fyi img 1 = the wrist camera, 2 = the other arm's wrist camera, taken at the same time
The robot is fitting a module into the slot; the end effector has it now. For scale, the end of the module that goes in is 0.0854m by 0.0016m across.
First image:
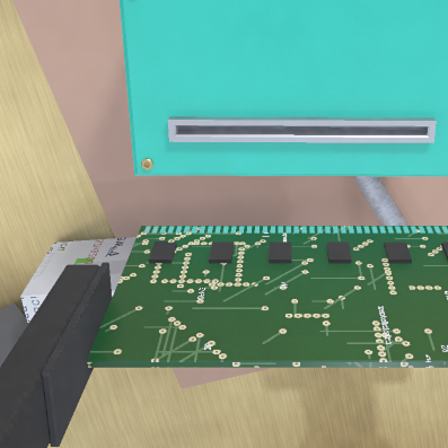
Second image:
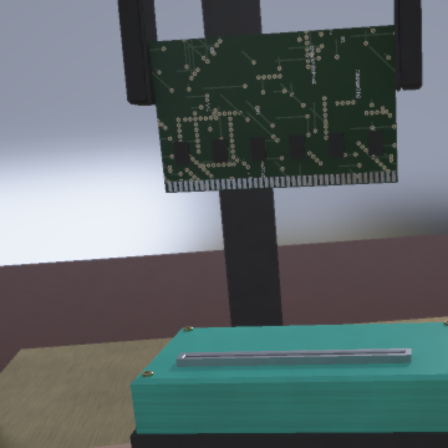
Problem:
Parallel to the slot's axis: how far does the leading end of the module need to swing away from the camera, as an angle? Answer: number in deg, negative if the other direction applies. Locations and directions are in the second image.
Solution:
0
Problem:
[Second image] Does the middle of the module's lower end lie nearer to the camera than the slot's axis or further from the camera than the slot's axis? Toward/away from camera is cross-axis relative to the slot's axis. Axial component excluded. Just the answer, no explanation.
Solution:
nearer
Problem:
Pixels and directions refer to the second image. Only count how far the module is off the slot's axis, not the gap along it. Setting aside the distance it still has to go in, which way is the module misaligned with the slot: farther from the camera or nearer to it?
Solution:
Nearer
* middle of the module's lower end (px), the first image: x=306, y=228
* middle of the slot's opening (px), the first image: x=301, y=131
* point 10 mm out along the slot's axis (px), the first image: x=302, y=142
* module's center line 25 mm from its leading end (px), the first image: x=309, y=282
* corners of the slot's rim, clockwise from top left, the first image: x=177, y=126, x=426, y=127, x=425, y=136, x=177, y=135
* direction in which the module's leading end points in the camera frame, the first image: [0.00, -0.38, 0.93]
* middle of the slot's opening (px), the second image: x=292, y=353
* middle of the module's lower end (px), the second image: x=280, y=187
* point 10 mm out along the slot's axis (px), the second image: x=290, y=329
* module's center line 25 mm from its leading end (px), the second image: x=275, y=116
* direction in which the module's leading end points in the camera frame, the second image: [0.06, 0.94, 0.33]
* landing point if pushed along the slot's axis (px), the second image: x=291, y=355
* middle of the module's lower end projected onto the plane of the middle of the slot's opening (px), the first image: x=301, y=137
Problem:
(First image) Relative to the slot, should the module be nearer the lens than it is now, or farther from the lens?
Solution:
Nearer
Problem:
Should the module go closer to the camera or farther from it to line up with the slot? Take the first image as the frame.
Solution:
Closer
